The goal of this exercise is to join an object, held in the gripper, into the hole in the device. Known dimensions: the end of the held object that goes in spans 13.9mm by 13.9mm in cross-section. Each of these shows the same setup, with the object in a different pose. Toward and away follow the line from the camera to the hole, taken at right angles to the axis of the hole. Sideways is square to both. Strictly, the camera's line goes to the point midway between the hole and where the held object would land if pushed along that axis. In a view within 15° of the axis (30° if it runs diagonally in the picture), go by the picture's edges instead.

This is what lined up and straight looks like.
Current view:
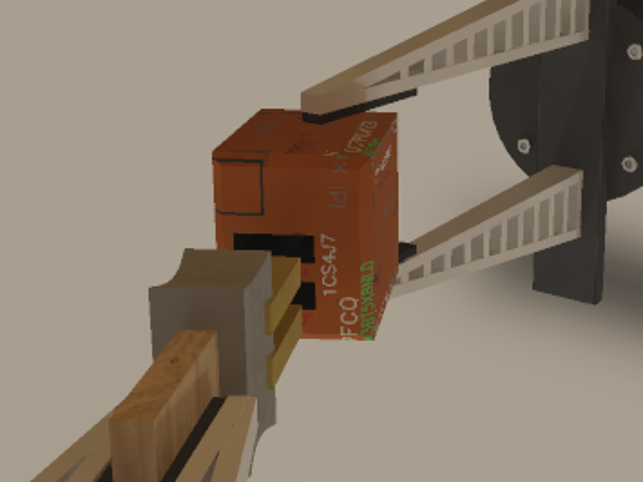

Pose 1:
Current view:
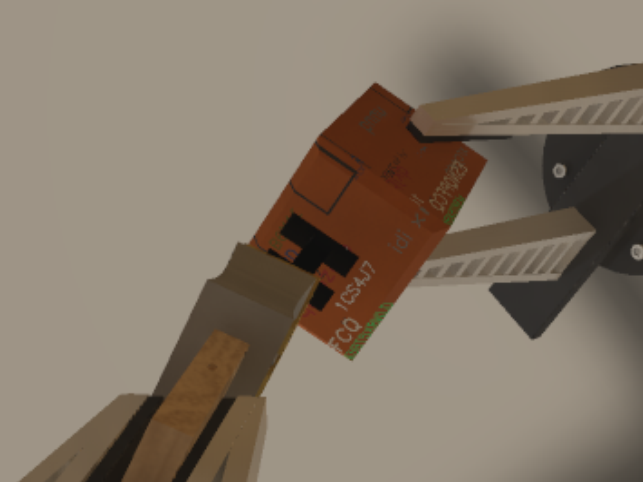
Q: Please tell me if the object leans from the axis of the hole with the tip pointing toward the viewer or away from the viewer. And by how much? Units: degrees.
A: away, 9°

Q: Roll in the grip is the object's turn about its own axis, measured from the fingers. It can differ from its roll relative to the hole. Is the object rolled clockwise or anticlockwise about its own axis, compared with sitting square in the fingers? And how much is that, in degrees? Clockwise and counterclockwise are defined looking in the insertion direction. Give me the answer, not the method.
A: clockwise, 26°

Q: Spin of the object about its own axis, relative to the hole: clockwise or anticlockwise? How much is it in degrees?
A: anticlockwise, 7°

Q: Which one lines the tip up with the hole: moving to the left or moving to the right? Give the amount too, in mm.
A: right, 2 mm
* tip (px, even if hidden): (267, 292)
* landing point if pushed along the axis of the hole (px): (294, 261)
